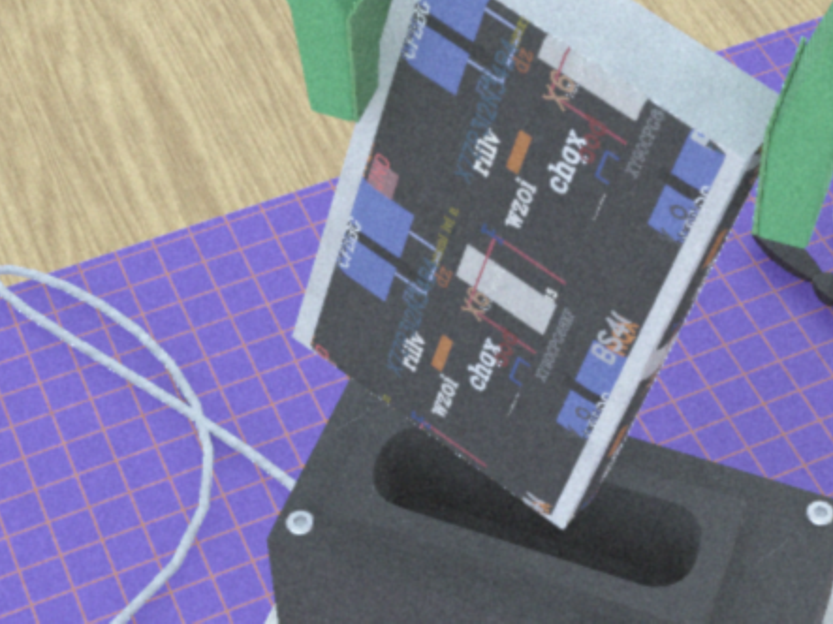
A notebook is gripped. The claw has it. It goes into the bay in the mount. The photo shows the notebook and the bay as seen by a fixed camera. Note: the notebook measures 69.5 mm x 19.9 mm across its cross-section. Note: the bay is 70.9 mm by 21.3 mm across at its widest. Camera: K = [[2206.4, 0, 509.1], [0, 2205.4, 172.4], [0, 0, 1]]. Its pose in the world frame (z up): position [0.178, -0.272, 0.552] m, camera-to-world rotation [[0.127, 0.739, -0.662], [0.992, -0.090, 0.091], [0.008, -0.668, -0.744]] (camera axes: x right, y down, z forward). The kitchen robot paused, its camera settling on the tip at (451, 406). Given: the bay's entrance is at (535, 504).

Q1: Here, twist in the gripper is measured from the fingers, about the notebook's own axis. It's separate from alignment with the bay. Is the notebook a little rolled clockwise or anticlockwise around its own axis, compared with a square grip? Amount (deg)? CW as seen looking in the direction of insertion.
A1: Clockwise, 12°
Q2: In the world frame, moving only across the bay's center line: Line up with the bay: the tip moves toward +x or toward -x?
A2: +x
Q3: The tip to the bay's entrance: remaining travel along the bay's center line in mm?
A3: 19 mm
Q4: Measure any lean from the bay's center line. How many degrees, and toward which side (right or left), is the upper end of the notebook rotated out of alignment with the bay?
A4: 14° to the right
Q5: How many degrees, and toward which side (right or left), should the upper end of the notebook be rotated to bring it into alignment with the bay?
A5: 14° to the left
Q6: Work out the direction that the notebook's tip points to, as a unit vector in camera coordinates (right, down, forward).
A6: [-0.25, 0.65, 0.72]
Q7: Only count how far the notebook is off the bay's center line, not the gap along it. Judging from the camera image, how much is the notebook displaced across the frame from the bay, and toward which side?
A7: 17 mm toward the left
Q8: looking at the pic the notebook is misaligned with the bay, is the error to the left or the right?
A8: to the left
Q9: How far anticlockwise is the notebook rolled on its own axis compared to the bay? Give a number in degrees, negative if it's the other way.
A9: -13
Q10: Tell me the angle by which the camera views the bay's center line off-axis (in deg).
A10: 33°
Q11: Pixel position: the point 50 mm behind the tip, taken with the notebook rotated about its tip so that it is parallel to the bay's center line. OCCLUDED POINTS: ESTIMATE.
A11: (448, 250)
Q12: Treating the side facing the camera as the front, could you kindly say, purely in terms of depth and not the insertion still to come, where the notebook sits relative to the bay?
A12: Behind it
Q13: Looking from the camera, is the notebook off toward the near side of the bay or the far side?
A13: Far side
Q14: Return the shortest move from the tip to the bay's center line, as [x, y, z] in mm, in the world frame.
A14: [13.3, 15.9, 0.0]
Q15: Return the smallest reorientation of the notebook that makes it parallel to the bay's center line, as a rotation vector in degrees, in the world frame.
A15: [14, -2, 0]
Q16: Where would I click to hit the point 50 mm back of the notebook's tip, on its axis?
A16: (512, 254)
